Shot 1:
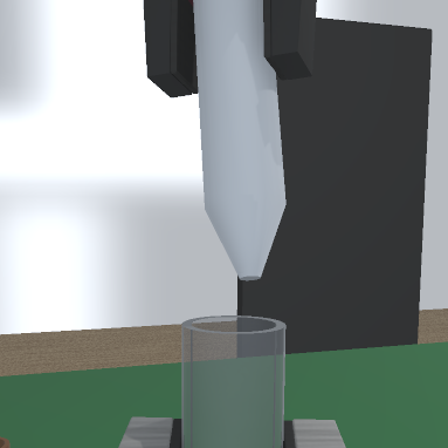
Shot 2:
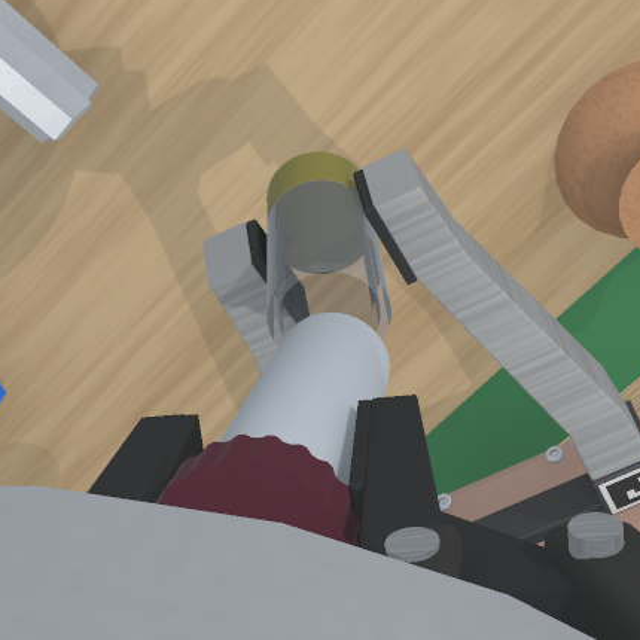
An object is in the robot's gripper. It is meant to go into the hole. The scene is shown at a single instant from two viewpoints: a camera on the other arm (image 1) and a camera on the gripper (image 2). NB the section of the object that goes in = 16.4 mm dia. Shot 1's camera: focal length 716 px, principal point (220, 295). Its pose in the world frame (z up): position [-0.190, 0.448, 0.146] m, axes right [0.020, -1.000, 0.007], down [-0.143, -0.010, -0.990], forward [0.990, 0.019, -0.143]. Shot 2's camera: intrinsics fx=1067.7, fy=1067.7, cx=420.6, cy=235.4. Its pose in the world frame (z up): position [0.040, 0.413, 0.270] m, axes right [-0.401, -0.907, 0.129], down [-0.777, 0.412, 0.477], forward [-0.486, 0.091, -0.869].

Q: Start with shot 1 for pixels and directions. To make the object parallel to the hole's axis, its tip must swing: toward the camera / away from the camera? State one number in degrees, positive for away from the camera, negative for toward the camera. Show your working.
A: If it were straight, the object would be seen about 84° from end-on
It's seen about 102° from end-on
Its rear end leans 102 - 84 = 18° away from the camera, so its tip points toward the camera
Answer: 18
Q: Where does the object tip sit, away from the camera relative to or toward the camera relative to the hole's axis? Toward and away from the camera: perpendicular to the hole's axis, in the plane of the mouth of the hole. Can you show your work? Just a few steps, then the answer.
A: Shot 1: tip at (250, 278), hole at (233, 324)
Shot 2: tip at (347, 334), hole at (329, 316)
Let g be the gap along the axis, d the offset away from shot 1's camera, and s the offset to the right in shot 1
s ≈ 3.1 mm
In shot 1 it looks 9.0 mm out along the axis: 0.98 g + 0.18 d = 9.0
In shot 2 it looks 3.2 mm out along the axis: 0.54 g - 0.79 d - 0.3 s = 3.2
Solving: g = 9.0 mm, d = 0.9 mm
Answer: away
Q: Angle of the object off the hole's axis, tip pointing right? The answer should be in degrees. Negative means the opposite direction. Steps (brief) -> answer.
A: Tip at (250, 278)
50 mm back along its center line: (234, 46)
If it were straight, that would be at (253, 13)
The difference has a component of 18.8 px left
At about 5.02 px/mm, that's 18.8 / 5.02 = 3.7 mm
Its rear end leans asin(3.7 / 50) = 4° that way, so its tip points right
Answer: 4
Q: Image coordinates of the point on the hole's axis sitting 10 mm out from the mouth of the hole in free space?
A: (234, 273)
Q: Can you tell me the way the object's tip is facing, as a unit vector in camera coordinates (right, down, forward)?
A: [0.06, 0.98, -0.19]
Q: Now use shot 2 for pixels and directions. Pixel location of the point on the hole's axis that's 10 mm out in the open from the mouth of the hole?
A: (332, 350)
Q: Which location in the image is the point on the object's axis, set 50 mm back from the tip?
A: (284, 474)
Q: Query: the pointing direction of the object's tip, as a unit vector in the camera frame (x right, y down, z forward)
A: [0.07, -0.22, 0.97]
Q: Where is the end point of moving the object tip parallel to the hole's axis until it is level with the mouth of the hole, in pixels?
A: (344, 304)
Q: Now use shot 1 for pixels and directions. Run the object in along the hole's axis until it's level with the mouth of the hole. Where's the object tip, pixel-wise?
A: (249, 323)
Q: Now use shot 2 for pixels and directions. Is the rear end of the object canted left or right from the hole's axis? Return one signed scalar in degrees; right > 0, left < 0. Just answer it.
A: -10
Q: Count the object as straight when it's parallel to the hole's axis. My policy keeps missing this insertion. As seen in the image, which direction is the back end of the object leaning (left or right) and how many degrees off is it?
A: Left, 10 degrees
